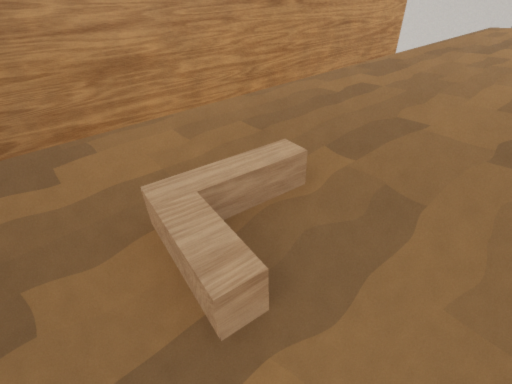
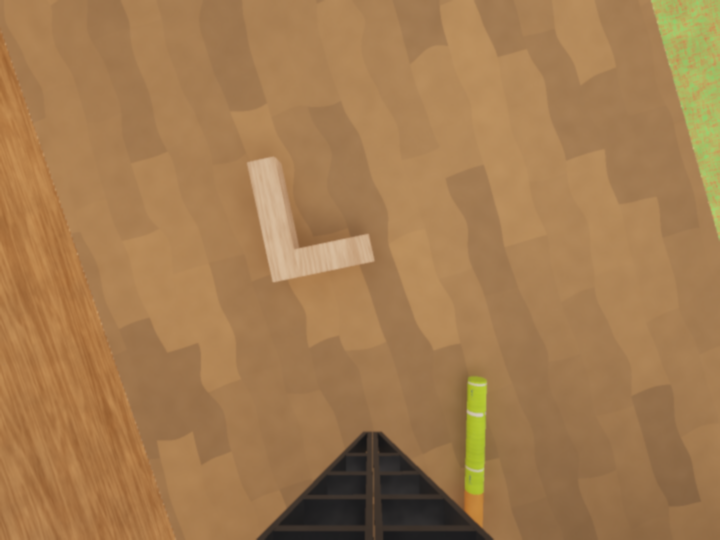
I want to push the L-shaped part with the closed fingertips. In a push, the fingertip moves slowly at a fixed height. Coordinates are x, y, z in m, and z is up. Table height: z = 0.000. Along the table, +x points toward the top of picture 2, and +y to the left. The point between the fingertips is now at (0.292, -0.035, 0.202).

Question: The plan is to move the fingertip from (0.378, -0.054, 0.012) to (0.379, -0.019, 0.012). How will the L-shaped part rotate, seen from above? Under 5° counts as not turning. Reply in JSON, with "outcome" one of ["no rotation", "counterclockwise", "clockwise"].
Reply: {"outcome": "no rotation"}
